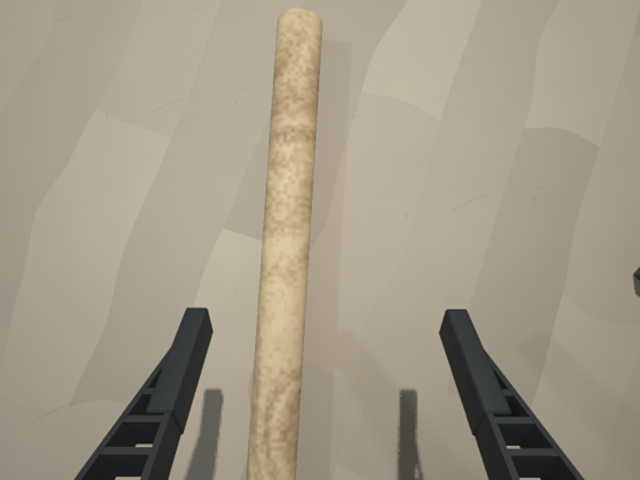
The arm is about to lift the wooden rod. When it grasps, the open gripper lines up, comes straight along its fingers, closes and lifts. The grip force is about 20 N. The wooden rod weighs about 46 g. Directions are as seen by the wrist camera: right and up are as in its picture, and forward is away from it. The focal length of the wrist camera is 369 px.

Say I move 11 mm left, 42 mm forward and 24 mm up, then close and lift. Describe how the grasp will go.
It's held firmly, and lifts cleanly.

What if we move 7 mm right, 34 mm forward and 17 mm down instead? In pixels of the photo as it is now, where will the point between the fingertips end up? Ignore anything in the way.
(342, 341)

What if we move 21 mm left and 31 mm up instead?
(266, 230)

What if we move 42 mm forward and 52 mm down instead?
(324, 413)
